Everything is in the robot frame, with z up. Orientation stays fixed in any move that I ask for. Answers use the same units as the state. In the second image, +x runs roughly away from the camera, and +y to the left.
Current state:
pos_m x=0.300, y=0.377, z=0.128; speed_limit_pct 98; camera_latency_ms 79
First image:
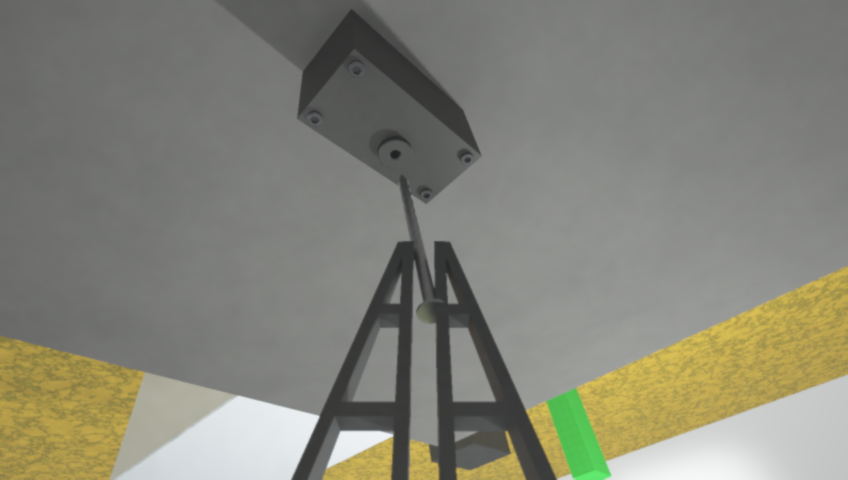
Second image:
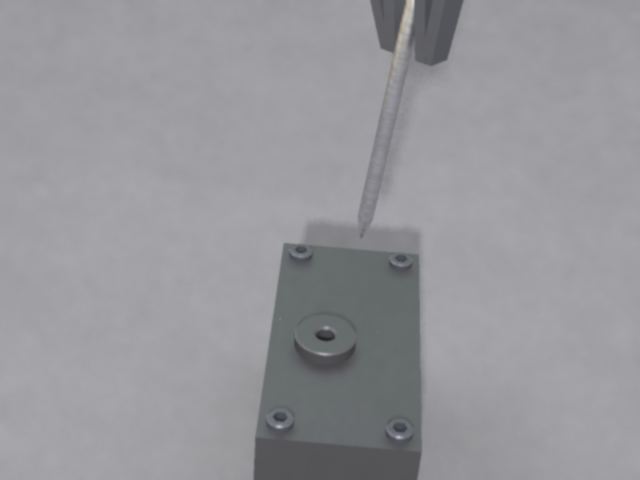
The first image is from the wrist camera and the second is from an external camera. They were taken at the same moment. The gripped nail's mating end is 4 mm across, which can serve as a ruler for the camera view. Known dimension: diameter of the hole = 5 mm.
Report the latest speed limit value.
98%
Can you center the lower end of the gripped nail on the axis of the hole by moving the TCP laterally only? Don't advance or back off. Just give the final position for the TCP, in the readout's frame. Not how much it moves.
x=0.294, y=0.384, z=0.128
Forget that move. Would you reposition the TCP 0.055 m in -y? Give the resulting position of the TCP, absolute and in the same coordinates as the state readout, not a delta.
x=0.300, y=0.322, z=0.128
